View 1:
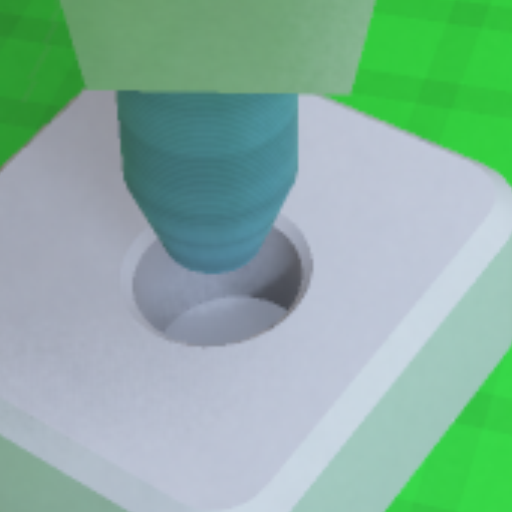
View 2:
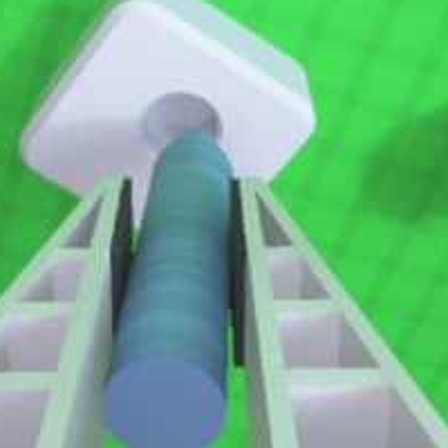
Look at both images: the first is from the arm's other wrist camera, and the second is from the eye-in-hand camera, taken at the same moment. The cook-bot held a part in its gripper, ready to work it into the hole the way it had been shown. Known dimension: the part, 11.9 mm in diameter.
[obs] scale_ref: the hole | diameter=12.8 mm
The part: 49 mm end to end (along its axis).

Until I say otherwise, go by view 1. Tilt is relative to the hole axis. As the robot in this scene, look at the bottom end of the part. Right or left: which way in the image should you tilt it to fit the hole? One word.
right
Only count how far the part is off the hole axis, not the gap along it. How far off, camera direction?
3.0 mm too close to the camera.
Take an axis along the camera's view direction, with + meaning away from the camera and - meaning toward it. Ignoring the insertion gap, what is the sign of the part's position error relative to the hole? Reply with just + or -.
-
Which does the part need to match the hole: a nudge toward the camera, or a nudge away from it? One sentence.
It needs a nudge away from the camera.
